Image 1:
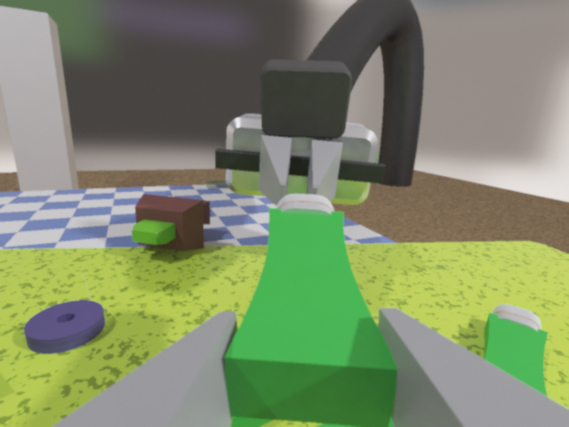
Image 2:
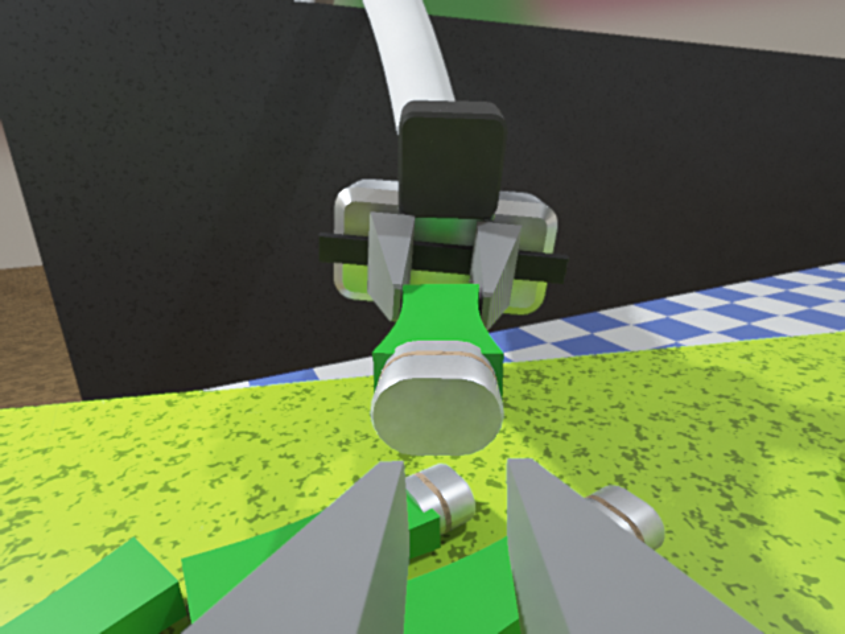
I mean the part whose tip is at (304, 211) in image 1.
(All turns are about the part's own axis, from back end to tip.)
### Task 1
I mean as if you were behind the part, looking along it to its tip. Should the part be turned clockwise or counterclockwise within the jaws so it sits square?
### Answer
Counterclockwise
